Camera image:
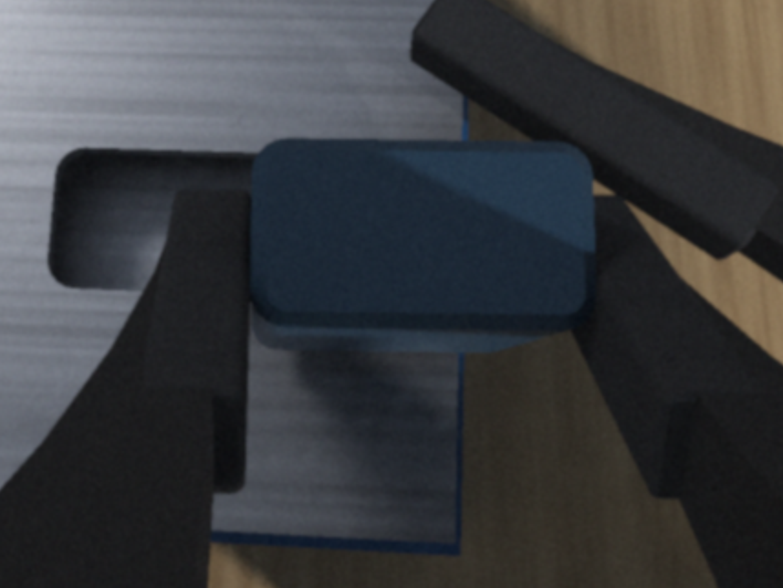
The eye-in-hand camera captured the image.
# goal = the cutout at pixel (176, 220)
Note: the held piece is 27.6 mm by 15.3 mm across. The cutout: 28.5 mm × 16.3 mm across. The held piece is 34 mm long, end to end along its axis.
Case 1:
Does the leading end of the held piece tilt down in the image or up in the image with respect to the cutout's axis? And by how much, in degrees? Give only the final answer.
Up, 3°
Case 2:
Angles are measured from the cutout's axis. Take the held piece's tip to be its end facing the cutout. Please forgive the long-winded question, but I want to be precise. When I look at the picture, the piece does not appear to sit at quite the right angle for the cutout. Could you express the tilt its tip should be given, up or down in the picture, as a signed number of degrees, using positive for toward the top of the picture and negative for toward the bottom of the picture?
-3°
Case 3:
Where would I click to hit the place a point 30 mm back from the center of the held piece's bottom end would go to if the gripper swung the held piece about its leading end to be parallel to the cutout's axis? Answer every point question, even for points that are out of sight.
(387, 218)
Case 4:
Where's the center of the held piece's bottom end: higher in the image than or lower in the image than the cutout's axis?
Lower
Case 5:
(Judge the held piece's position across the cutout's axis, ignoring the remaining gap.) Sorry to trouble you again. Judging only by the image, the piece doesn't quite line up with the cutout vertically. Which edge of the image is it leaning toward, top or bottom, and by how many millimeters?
Bottom, 7.7 mm
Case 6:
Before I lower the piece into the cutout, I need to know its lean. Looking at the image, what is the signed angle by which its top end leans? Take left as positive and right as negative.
-5°
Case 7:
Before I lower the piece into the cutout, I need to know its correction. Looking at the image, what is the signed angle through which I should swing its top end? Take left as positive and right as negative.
5°
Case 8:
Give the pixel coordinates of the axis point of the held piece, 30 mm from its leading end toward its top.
(418, 238)
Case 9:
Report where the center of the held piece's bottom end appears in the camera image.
(381, 279)
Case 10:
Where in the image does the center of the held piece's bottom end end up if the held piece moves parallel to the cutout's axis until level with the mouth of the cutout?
(380, 285)
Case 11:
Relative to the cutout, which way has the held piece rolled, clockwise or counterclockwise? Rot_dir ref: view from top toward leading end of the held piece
Counterclockwise
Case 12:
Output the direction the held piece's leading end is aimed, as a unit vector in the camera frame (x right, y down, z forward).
[-0.01, 0.16, 0.99]
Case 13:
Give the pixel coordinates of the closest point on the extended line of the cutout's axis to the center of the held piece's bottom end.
(170, 212)
